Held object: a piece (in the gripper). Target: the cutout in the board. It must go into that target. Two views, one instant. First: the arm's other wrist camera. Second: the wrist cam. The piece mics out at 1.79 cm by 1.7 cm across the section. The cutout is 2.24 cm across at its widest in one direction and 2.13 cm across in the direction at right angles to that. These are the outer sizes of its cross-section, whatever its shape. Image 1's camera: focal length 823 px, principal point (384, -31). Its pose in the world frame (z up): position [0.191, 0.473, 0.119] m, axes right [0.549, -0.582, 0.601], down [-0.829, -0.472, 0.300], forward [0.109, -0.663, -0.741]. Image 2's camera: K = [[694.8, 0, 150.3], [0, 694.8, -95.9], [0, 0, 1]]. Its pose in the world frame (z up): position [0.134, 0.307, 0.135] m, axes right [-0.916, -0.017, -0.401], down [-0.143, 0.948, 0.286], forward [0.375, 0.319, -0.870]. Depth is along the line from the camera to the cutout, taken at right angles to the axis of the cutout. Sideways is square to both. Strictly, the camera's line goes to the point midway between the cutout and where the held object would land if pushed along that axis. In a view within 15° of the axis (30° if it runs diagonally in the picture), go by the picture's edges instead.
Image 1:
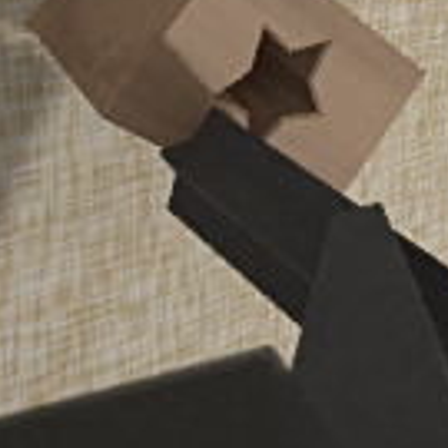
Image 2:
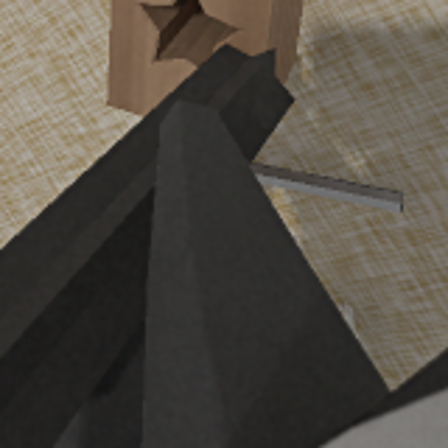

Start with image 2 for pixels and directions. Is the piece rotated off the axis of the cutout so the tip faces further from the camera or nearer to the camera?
further
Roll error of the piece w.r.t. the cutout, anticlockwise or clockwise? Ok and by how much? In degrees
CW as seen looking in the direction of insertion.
24.3° clockwise
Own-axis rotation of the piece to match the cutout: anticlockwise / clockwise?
anticlockwise
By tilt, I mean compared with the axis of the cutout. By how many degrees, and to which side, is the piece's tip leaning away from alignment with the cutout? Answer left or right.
6.8 degrees, right
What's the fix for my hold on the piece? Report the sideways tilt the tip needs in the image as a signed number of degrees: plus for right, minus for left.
-6.8°
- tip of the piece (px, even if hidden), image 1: (201, 157)
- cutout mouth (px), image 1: (277, 87)
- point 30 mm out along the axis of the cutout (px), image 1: (382, 172)
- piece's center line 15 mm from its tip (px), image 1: (256, 199)
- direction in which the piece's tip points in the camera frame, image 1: [-0.70, -0.27, 0.66]
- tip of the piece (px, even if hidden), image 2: (253, 78)
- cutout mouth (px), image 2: (185, 33)
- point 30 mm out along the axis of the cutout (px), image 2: (125, 109)
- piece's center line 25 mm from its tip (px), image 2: (204, 135)
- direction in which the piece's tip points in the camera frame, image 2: [0.47, -0.18, 0.86]
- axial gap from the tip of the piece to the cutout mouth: 1.2 mm
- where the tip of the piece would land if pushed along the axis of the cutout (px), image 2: (255, 76)
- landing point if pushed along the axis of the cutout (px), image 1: (198, 154)
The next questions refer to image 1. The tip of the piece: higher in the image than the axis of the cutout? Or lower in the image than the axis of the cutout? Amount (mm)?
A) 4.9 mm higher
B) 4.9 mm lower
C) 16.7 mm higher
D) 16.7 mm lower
D
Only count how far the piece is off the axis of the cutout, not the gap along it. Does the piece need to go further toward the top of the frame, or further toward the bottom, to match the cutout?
Further toward the top
